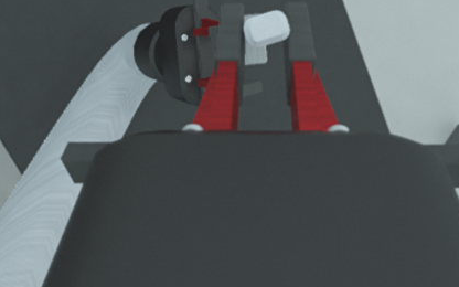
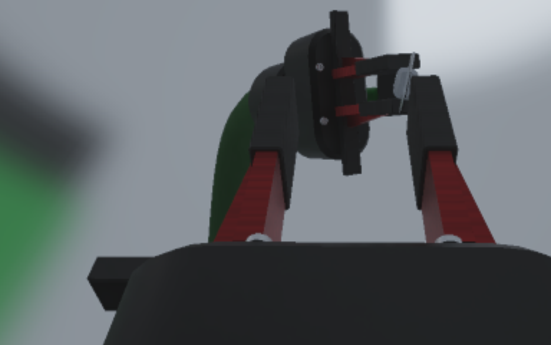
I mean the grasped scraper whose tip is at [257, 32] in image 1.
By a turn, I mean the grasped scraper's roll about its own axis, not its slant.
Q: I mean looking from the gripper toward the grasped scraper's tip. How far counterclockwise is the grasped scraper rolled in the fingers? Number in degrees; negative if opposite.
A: 16.8
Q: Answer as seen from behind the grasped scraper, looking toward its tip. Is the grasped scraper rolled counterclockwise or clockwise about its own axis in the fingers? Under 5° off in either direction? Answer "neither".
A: Counterclockwise
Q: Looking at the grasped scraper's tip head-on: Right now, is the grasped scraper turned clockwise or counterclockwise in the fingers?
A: Clockwise
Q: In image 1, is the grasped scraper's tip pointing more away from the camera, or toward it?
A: Away
